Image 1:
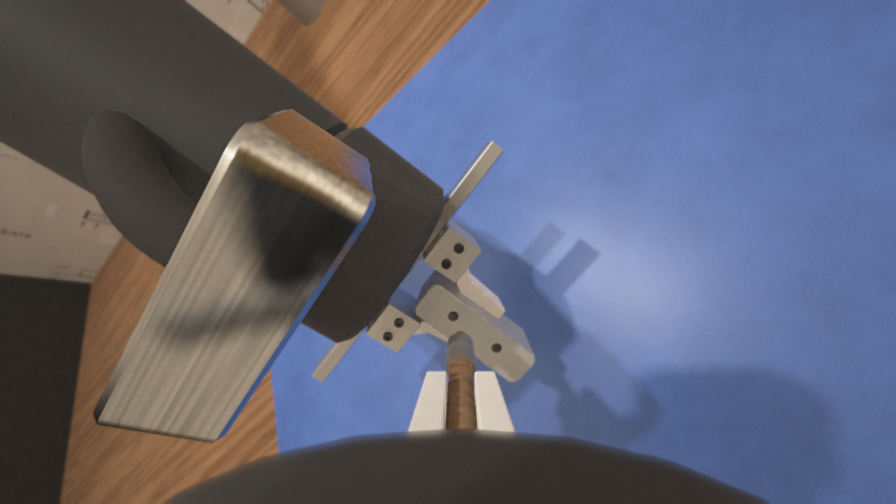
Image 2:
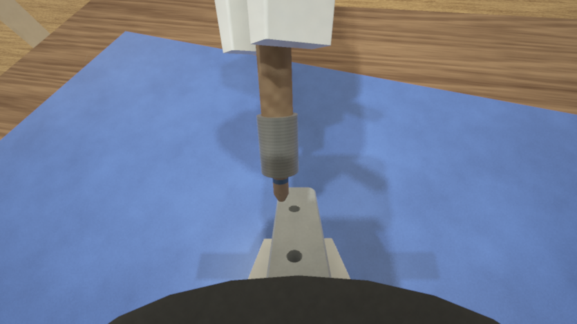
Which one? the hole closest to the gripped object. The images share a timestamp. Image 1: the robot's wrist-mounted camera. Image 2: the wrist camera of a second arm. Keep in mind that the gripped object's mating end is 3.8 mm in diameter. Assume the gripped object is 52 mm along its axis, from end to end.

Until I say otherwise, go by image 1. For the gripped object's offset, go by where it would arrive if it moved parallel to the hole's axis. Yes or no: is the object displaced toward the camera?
Yes

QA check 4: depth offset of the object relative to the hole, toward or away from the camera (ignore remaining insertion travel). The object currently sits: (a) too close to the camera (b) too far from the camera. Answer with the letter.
a

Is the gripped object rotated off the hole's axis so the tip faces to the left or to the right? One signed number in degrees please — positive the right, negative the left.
0
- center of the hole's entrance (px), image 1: x=453, y=316
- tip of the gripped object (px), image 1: x=460, y=333
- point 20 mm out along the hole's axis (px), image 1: x=452, y=340
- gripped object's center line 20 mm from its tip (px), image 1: x=460, y=365
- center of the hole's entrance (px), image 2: x=294, y=255
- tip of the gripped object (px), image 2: x=281, y=199
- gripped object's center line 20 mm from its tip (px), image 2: x=277, y=119
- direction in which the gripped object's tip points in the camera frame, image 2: [0.03, 0.93, 0.36]
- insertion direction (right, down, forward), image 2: [0.03, 0.93, 0.36]
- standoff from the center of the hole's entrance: 17.1 mm
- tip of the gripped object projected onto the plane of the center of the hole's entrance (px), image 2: x=284, y=252
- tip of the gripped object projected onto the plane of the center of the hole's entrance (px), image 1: x=459, y=313

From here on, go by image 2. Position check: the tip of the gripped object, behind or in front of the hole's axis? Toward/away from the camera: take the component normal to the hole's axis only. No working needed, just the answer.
behind

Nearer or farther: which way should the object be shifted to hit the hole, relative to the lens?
Nearer

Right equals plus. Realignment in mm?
2.7 mm

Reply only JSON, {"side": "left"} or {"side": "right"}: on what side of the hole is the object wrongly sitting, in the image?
{"side": "left"}
